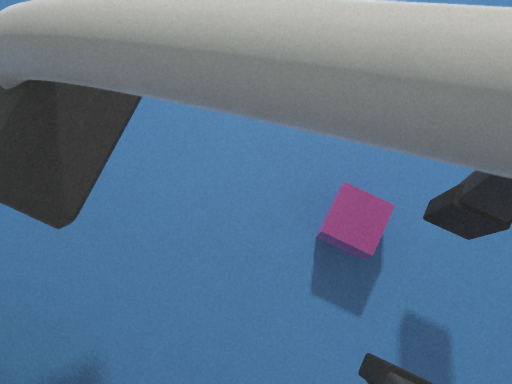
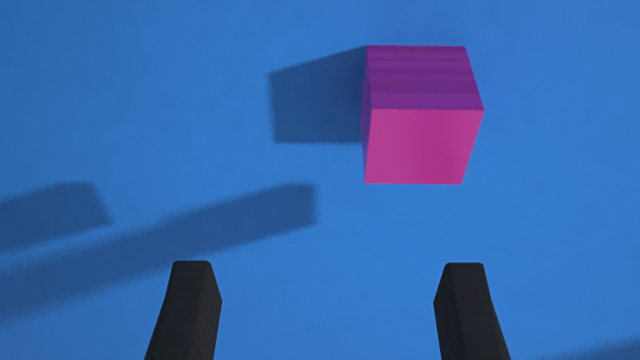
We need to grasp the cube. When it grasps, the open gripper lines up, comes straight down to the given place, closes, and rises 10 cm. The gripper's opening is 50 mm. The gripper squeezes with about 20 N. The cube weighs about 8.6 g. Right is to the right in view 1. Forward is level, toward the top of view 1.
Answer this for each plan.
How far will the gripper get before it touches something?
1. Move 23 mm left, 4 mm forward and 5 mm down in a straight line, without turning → All the way
